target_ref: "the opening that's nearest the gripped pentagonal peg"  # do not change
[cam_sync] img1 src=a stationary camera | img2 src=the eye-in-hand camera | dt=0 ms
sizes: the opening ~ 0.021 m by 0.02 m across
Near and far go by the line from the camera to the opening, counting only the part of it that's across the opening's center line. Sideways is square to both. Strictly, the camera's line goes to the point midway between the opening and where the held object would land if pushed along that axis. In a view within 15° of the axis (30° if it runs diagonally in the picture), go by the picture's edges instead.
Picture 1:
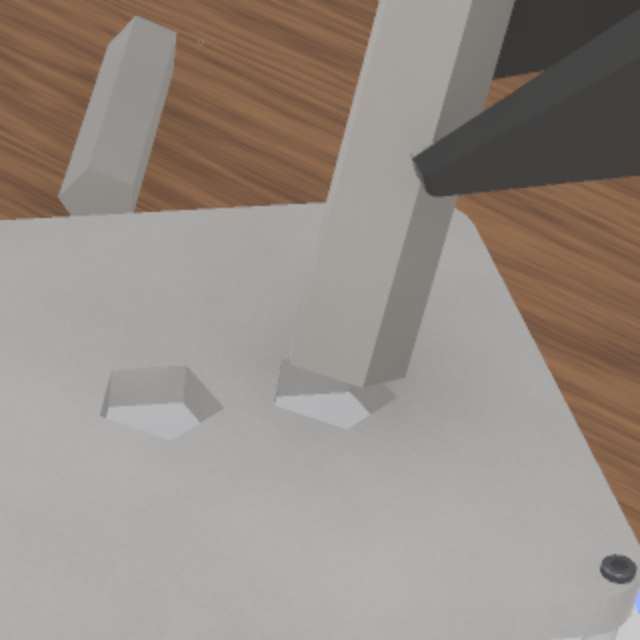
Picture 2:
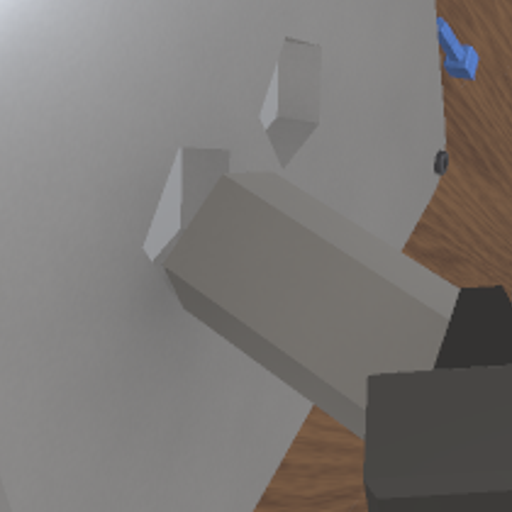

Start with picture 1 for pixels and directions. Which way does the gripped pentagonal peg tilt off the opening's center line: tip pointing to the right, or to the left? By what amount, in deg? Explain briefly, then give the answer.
Tip at [341, 363]
50 mm back along its center line: [422, 68]
If it were straight, that would be at [383, 97]
The difference has a component of 34.6 px to the right
At about 6.58 px/mm, that's 34.6 / 6.58 = 5.3 mm
Its back end leans asin(5.3 / 50) = 6° that way, so its tip points to the left
So: Left, 6 deg
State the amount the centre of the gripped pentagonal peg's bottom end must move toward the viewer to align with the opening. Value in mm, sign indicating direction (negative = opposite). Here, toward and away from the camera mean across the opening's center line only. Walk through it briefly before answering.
Picture 1: tip at [341, 363], opening at [331, 388]
Picture 2: tip at [219, 233], opening at [193, 216]
Let g be the gap along the axis, d the offset away from picture 1's camera, and s the offset to the right in picture 1
s ≈ 1.0 mm
In picture 1 it looks 4.4 mm out along the axis: 0.8 g + 0.59 d = 4.4
In picture 2 it looks 1.4 mm across the axis (down is positive): 0.91 d + 0.42 s = 1.4
Solving: g = 4.7 mm, d = 1.1 mm
So: +1.1
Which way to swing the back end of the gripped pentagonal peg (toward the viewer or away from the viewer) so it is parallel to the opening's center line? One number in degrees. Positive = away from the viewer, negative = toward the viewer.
-18
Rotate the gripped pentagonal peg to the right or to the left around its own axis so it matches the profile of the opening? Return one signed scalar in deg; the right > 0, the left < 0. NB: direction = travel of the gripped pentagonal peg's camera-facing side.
-2
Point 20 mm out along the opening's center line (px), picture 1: [346, 290]
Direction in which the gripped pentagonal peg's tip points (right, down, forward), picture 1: [-0.17, 0.88, 0.44]
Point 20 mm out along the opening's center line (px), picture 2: [328, 244]
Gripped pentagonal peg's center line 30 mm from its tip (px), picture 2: [409, 361]
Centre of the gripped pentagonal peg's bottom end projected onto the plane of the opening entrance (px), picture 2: [189, 226]
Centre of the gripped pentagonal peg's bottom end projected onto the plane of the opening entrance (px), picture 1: [337, 385]
